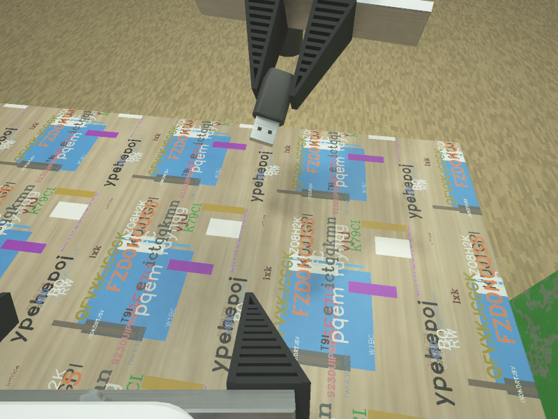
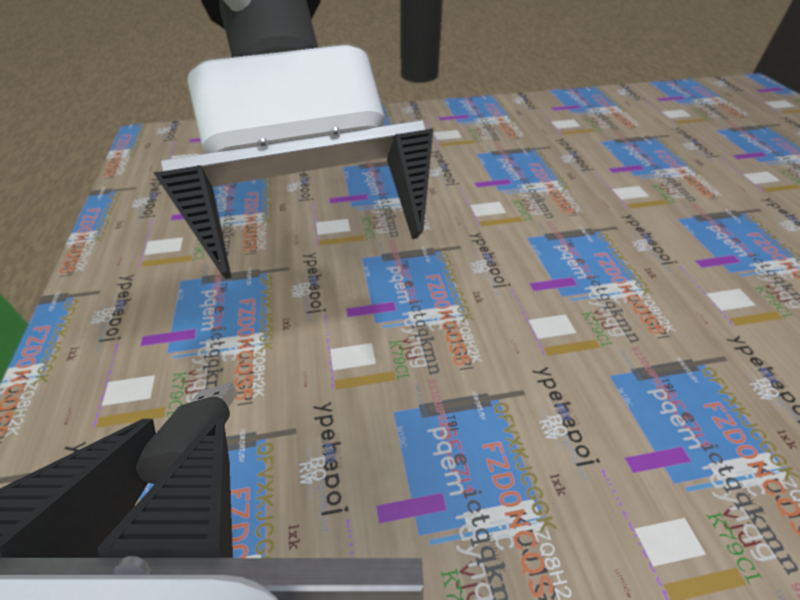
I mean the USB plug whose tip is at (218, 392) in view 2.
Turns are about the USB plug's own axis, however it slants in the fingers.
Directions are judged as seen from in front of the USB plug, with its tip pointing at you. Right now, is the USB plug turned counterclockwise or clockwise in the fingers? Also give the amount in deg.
17° clockwise

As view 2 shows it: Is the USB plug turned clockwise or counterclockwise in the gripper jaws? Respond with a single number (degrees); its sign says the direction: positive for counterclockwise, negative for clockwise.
17

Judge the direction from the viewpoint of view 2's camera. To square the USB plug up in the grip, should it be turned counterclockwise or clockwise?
clockwise

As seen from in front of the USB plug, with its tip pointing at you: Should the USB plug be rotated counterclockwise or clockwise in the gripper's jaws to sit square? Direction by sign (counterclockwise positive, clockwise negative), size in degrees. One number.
17
